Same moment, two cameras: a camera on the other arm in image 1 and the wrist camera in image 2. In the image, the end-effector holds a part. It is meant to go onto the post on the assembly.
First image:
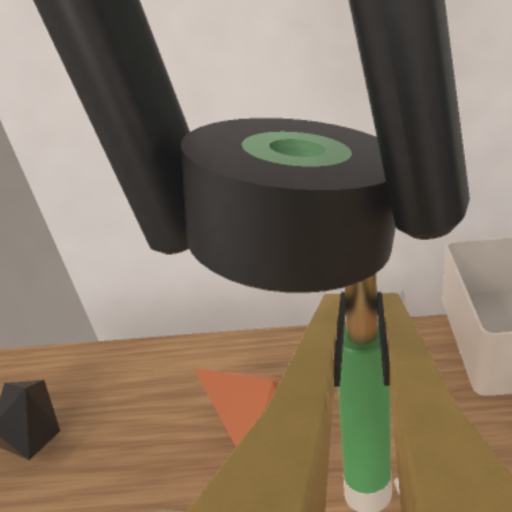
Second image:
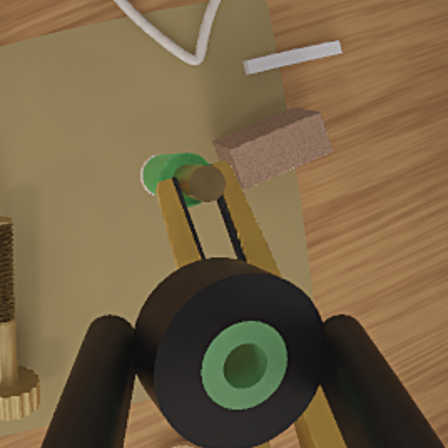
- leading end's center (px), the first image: (292, 239)
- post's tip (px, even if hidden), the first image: (359, 241)
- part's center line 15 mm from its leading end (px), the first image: (296, 162)
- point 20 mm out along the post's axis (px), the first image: (356, 164)
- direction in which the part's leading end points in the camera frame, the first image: [-0.11, 0.86, 0.49]
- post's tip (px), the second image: (207, 183)
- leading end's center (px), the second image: (212, 339)
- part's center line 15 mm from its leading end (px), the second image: (240, 362)
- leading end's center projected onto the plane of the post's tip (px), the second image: (201, 323)
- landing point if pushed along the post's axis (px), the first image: (298, 305)
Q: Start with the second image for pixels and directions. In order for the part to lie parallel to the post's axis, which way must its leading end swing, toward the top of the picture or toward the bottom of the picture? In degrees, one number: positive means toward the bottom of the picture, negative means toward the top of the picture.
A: 1
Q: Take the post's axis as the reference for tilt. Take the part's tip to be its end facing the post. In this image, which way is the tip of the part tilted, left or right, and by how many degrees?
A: Left, 10 degrees
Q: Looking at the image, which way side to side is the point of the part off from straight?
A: Left
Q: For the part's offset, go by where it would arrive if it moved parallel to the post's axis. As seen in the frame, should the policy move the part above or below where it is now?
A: Above
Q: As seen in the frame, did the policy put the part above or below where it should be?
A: Below
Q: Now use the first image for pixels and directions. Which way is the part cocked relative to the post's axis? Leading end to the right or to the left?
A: left
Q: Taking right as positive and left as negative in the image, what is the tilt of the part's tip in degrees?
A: -8°
